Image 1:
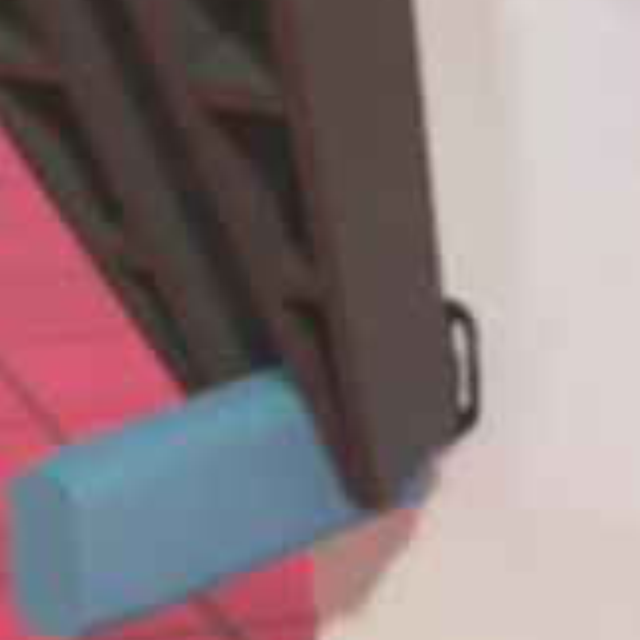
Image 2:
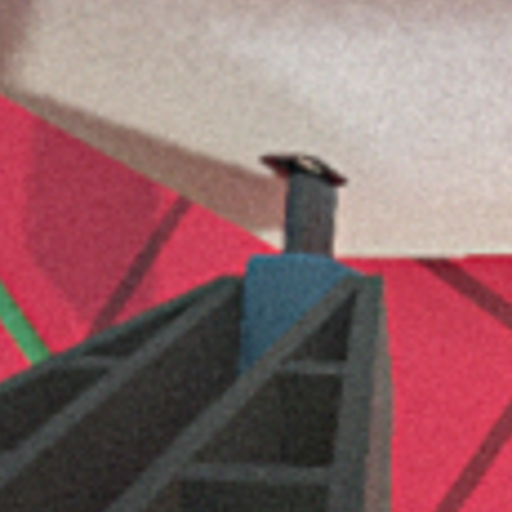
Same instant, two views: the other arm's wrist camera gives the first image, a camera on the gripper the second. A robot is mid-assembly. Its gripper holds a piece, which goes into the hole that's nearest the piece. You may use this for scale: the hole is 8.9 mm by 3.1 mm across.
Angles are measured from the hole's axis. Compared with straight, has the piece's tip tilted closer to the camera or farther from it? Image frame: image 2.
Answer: Closer to the camera.
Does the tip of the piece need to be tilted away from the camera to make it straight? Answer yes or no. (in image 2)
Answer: yes
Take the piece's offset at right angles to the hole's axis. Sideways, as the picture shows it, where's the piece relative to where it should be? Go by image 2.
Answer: Too far right
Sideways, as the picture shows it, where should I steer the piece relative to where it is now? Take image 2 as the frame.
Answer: Further left
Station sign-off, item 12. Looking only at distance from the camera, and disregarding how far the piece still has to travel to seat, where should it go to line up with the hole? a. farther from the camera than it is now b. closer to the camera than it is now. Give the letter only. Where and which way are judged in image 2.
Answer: b
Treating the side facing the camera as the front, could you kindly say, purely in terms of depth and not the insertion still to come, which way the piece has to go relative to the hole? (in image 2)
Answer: Toward the front
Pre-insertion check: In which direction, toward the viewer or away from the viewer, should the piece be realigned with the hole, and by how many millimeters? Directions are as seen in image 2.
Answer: Toward the viewer, 1.9 mm
